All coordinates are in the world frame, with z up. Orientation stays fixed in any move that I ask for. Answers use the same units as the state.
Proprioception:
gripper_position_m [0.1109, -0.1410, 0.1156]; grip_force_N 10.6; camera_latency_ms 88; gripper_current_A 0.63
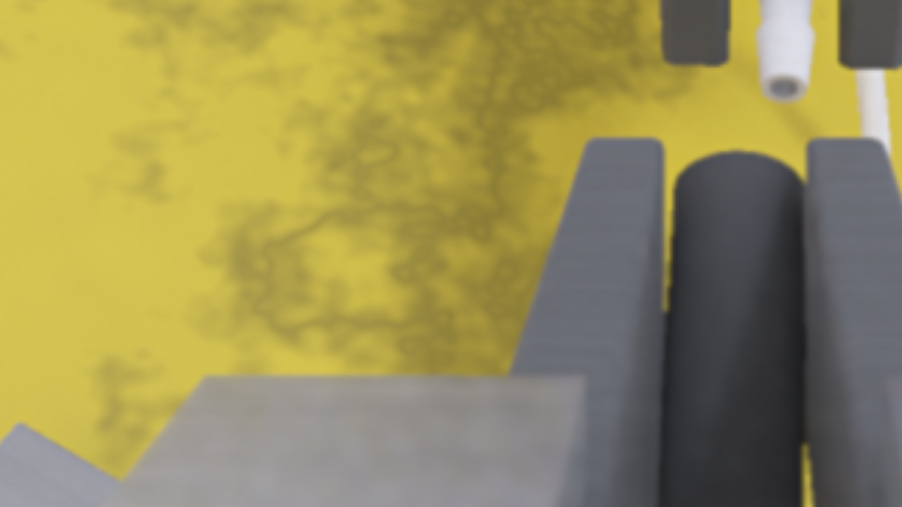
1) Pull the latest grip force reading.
10.6 N
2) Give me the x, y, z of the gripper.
[0.1109, -0.1410, 0.1156]
